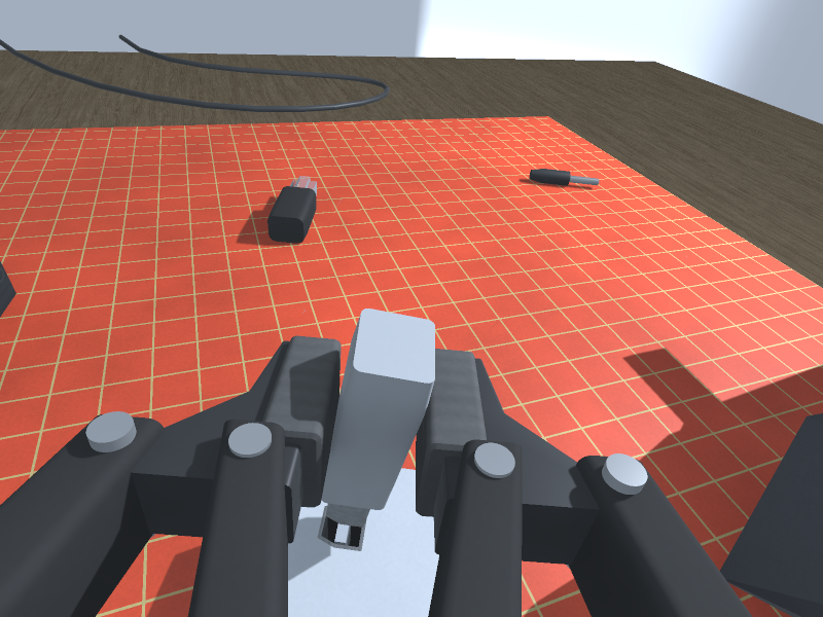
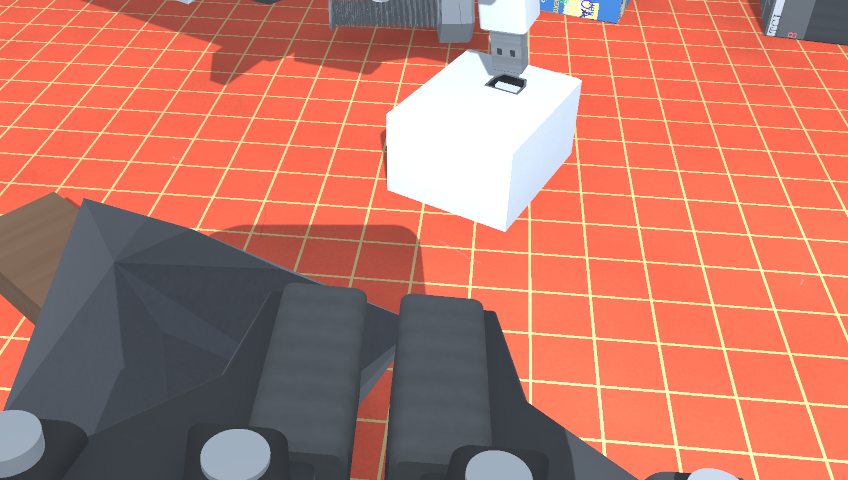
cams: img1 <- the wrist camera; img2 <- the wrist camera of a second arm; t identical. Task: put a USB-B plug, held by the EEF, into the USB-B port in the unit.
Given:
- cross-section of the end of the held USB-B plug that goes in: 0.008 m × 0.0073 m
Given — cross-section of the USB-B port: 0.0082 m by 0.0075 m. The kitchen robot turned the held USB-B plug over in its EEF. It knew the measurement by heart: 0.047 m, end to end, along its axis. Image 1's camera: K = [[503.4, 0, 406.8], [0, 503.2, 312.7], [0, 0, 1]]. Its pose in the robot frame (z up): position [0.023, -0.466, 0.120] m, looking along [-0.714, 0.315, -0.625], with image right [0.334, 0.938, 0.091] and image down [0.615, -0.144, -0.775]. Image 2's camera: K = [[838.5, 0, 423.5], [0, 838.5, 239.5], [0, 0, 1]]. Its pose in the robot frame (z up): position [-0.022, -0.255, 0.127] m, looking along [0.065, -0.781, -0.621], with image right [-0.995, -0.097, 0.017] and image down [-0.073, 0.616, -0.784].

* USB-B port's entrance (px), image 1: (343, 524)
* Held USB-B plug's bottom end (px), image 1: (346, 504)
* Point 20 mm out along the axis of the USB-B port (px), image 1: (344, 465)
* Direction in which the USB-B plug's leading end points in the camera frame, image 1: [-0.22, 0.70, 0.68]
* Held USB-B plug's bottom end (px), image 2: (512, 64)
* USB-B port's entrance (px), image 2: (508, 83)
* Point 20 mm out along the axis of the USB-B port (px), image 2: (514, 9)
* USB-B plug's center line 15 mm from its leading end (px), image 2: (509, 11)
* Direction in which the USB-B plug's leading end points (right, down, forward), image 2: [0.12, 0.73, 0.67]
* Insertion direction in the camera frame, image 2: [-0.02, 0.78, 0.62]
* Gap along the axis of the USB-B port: 5.7 mm
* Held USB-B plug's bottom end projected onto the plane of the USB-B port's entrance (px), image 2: (510, 84)
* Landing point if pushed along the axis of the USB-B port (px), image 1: (346, 519)
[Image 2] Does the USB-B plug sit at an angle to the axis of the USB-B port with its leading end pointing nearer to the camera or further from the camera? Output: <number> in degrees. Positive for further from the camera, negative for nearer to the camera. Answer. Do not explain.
5
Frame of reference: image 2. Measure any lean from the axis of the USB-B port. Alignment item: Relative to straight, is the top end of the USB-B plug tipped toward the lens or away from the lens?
The top end is tipped 5° toward the lens.
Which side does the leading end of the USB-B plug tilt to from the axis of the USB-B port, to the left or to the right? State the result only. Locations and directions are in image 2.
Right
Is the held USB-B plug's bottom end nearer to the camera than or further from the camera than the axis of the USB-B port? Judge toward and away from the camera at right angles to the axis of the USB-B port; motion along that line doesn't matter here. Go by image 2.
Nearer
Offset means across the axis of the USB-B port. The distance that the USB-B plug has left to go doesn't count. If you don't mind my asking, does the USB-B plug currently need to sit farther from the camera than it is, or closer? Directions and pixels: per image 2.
farther
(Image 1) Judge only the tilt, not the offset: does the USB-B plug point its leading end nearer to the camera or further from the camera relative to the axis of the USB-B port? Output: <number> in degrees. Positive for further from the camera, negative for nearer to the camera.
6
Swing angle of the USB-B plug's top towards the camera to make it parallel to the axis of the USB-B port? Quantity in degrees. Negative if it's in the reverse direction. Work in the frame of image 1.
-6
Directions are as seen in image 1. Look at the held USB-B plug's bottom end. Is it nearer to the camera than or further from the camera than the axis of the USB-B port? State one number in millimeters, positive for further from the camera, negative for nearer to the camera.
0.9
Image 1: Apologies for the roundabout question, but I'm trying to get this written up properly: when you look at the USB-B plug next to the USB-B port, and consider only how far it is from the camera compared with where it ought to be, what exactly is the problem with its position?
It's too far from the camera
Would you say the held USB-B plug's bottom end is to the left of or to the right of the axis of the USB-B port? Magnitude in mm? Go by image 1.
Right, 0.6 mm
